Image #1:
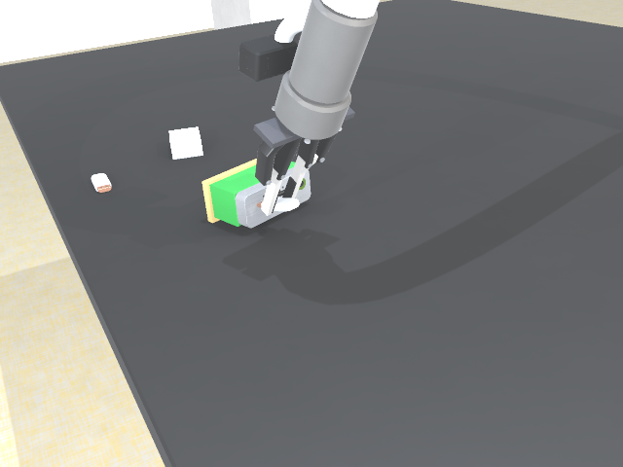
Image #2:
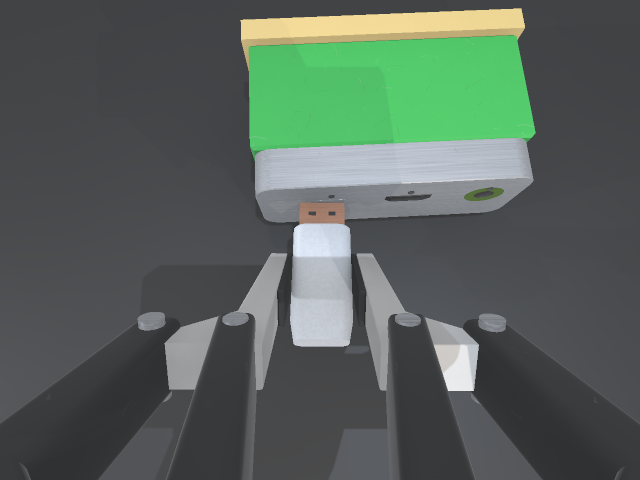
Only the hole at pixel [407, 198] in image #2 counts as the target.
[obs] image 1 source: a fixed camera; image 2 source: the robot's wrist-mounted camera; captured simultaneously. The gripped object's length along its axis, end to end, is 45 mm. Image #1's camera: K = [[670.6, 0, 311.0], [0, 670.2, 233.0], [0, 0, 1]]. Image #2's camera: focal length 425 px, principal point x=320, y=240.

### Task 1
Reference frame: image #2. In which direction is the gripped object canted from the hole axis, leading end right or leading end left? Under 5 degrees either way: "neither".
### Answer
neither
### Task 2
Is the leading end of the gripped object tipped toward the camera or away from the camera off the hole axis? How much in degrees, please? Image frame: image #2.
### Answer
Away, 15 degrees
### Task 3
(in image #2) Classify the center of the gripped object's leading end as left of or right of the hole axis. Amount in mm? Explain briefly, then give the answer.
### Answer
Leading end at x=322, y=206, hole at x=407, y=198
Gap along the axis ≈ 1.0 mm
Pushed straight in, it lands at x=321, y=203
Its miss has a component of 85.7 px left
Scale that way ≈ 3.12 px/mm
Offset = 85.7 / 3.12 = 27.5 mm
=> Left, 27.5 mm
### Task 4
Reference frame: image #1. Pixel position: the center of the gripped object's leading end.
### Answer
x=262, y=203
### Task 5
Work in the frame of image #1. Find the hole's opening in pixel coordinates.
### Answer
x=283, y=192
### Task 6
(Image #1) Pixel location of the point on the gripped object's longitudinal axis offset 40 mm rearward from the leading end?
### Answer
x=289, y=204
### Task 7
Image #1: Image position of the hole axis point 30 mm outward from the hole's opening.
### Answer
x=305, y=200
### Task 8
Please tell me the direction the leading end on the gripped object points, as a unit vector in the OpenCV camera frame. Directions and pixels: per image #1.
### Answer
[-0.64, -0.06, 0.77]
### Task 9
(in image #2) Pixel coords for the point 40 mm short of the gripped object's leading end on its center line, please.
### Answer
x=321, y=326
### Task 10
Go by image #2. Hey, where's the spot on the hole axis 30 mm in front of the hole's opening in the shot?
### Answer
x=417, y=290
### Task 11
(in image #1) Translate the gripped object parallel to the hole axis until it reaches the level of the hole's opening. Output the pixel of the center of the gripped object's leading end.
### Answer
x=262, y=203
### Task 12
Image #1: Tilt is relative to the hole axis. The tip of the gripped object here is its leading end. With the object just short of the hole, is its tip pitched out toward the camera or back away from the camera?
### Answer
Back away from the camera
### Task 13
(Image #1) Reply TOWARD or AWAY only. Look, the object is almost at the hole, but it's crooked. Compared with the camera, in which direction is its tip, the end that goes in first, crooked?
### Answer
AWAY
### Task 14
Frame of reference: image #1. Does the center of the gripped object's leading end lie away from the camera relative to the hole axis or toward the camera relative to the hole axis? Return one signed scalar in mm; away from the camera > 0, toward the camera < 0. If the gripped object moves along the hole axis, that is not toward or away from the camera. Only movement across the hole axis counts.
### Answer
-22.4
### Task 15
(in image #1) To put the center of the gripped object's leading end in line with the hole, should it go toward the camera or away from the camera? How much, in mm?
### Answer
Away, 22.4 mm
